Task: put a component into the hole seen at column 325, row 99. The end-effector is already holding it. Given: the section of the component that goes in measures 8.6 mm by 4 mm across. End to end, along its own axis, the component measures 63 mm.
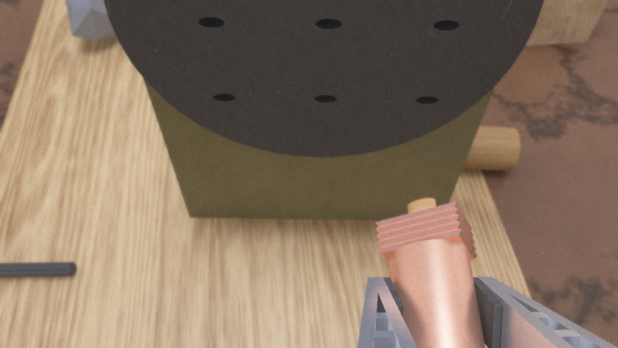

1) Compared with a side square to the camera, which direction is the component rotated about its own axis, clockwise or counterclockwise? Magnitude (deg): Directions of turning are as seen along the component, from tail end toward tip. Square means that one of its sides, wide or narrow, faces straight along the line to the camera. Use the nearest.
Counterclockwise, 16°

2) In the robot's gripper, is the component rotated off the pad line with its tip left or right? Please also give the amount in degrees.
Right, 2°

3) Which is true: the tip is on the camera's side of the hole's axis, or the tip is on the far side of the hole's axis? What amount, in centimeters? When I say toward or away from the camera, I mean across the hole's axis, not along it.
Camera's side, 1.5 cm

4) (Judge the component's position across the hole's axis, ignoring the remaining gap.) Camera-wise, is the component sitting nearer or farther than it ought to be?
nearer

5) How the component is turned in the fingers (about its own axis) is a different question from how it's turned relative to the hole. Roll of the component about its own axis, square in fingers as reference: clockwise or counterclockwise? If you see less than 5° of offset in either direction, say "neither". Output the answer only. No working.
Counterclockwise

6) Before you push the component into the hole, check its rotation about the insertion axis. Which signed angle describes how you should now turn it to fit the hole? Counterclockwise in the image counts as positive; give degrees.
-30°

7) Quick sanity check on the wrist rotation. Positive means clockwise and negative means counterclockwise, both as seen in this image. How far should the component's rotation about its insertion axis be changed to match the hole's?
30°

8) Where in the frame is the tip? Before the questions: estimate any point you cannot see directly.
(421, 202)

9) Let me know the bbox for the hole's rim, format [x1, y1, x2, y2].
[314, 95, 336, 103]

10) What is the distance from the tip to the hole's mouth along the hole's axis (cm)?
6.3 cm
